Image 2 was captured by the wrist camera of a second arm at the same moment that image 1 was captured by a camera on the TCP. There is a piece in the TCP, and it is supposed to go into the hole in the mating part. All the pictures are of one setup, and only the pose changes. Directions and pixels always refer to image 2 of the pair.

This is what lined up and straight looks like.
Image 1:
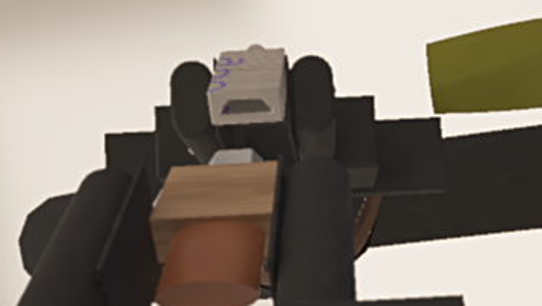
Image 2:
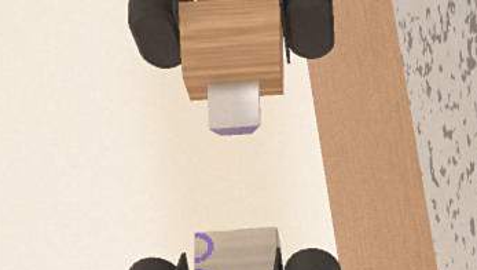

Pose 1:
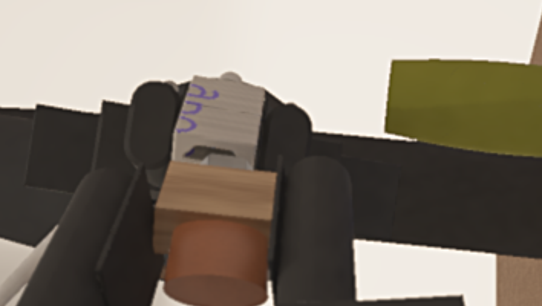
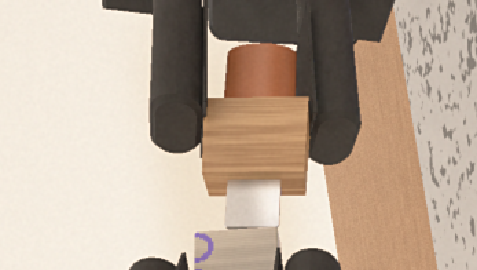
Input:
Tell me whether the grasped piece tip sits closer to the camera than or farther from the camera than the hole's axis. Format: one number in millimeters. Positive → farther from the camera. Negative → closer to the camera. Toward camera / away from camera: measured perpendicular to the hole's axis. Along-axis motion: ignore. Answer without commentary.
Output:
-0.4
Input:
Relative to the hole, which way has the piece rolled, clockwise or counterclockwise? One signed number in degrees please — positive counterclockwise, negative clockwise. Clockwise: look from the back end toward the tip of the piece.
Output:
1
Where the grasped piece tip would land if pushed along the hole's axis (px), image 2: (252, 236)

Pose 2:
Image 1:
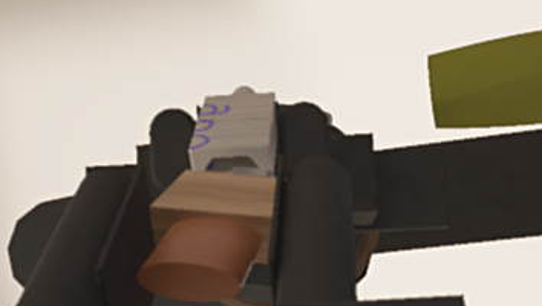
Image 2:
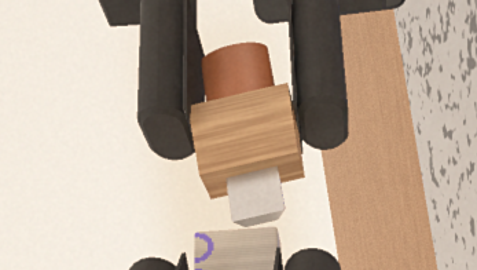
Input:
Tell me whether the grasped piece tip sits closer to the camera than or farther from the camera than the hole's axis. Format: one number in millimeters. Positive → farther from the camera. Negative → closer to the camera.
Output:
-1.1
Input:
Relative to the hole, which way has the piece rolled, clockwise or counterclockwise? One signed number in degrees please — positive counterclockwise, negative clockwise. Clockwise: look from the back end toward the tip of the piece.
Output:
-6
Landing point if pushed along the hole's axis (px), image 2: (260, 234)

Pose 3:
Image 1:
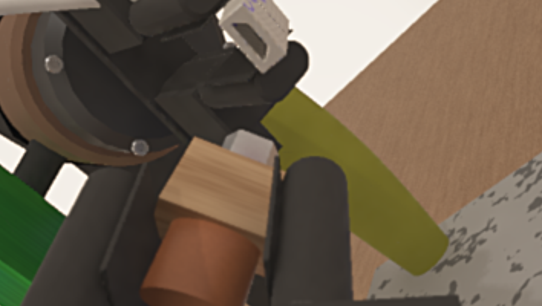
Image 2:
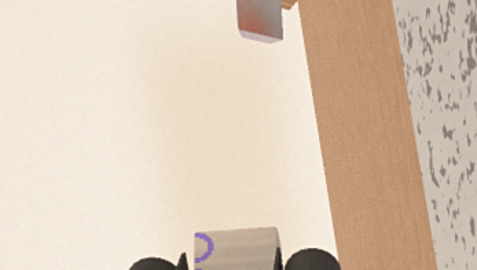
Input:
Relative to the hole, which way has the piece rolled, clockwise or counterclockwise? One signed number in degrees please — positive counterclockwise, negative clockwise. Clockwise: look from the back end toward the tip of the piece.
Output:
30
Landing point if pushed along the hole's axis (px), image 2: (266, 236)

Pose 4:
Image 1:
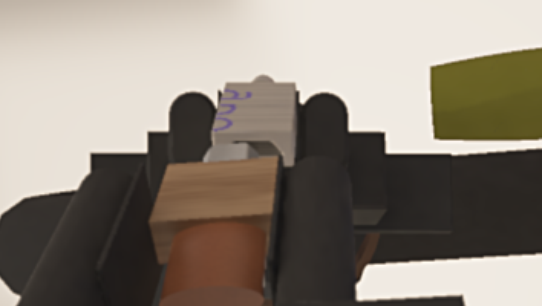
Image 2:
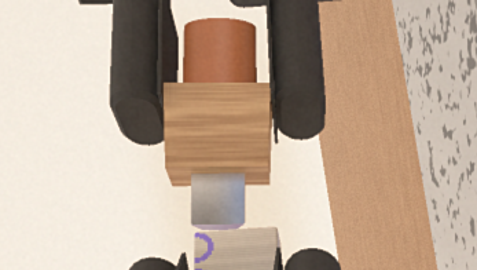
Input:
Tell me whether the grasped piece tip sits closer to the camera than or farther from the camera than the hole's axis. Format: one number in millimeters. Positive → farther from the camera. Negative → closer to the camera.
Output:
1.8
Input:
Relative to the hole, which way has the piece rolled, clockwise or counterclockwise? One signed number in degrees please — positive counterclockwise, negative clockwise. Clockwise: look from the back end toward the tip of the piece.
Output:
3
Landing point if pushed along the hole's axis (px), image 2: (218, 242)
